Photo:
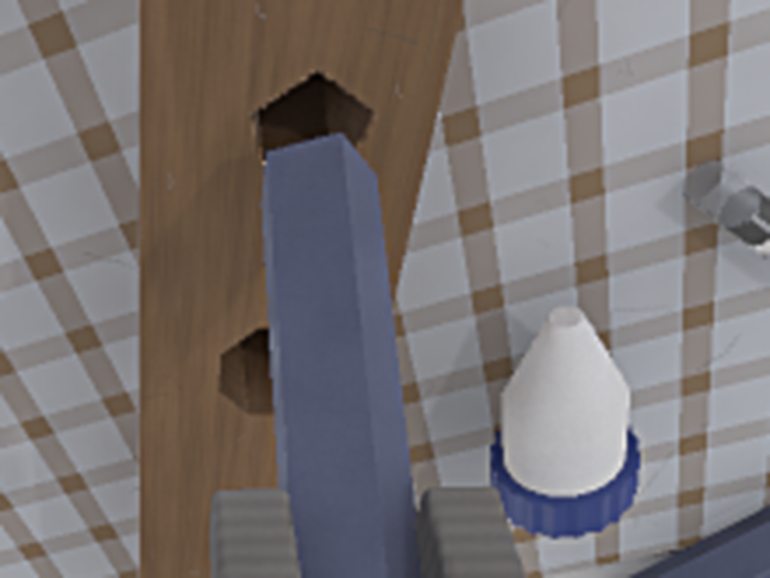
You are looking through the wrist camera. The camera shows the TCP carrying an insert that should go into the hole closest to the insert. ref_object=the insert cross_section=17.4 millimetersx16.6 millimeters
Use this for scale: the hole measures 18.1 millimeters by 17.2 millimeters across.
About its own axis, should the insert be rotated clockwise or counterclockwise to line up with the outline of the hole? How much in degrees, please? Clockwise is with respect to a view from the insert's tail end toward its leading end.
Counterclockwise, 16 deg
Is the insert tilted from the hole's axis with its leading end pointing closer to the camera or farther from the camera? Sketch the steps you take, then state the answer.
If it were straight, the insert would be seen about 33° from end-on
It's seen about 48° from end-on
Its tail end leans 48 - 33 = 15° farther from the camera, so its leading end points closer to the camera
So: Closer
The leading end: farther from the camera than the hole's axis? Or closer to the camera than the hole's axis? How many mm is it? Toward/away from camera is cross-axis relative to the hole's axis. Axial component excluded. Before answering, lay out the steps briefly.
Leading end at (314, 177), hole at (310, 134)
Gap along the axis ≈ 6.9 mm
Pushed straight in, it lands at (309, 152)
Its miss has a component of 16.7 px farther from the camera
Scale that way ≈ 5.97 px/mm
Offset = 16.7 / 5.97 = 2.8 mm
So: Farther, 2.8 mm
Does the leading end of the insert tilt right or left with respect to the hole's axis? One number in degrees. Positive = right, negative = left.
5
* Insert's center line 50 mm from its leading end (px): (340, 479)
